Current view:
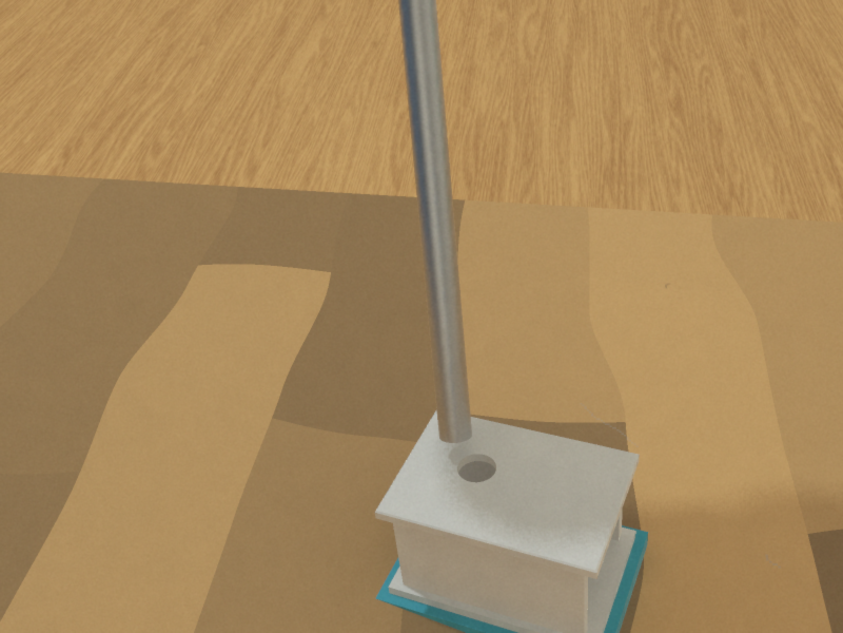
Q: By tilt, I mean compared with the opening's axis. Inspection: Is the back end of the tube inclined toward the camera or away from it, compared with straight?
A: The back end is inclined 19.3° away from the camera.

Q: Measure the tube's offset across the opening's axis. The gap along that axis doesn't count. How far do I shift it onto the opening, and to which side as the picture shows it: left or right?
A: 5 mm to the right

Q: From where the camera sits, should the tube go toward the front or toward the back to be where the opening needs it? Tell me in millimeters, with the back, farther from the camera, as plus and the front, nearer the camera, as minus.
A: -6 mm

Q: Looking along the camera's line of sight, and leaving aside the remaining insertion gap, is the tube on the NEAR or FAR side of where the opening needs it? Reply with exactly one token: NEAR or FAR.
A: FAR

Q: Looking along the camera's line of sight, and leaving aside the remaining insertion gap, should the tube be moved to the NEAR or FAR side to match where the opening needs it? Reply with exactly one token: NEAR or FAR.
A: NEAR
